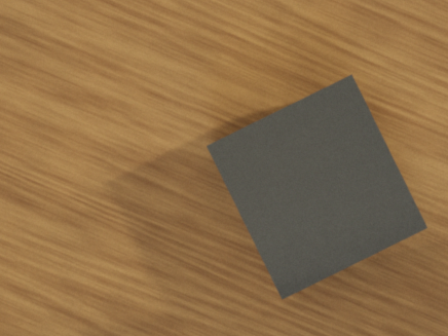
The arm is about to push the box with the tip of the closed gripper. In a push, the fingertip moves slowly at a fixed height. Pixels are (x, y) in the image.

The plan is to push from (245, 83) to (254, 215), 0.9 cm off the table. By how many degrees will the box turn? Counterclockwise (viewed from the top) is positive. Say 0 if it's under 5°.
42
